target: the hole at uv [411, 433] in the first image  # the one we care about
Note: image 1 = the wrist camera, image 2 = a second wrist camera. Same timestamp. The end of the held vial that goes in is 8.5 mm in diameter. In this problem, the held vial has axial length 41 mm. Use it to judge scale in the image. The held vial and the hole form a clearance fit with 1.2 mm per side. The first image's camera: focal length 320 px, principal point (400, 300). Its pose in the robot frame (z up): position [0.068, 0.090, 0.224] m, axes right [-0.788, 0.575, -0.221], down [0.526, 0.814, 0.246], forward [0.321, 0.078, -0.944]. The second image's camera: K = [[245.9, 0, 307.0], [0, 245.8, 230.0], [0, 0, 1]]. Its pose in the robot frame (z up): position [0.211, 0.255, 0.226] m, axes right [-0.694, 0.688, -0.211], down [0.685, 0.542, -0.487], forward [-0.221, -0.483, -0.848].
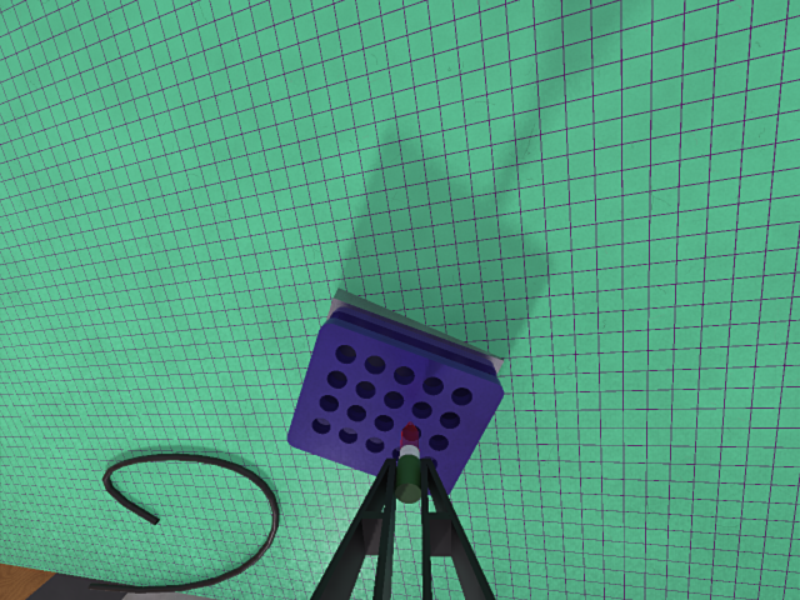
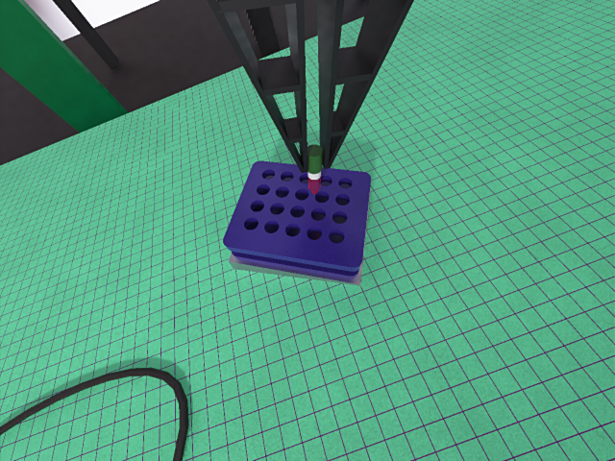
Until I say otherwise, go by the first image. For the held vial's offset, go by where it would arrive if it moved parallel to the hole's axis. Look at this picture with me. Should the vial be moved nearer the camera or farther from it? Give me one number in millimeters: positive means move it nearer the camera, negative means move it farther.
-13 mm
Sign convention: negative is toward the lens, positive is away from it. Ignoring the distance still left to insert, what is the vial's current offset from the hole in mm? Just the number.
-13
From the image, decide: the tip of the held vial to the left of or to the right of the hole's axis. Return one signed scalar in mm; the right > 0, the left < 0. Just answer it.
-1
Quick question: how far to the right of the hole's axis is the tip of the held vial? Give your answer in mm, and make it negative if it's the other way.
-1
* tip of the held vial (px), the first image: (410, 423)
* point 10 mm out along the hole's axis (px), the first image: (410, 446)
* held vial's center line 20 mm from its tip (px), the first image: (409, 452)
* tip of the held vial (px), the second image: (314, 193)
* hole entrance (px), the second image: (318, 214)
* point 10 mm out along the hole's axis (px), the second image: (317, 206)
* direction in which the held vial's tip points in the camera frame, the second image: [0.04, 0.48, 0.87]
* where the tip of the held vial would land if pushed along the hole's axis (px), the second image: (315, 200)
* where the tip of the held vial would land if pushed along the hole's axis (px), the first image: (411, 412)
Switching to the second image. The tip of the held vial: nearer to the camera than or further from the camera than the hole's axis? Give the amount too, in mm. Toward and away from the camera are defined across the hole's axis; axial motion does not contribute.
further, 13 mm
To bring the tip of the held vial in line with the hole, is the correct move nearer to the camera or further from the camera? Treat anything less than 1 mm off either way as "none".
nearer
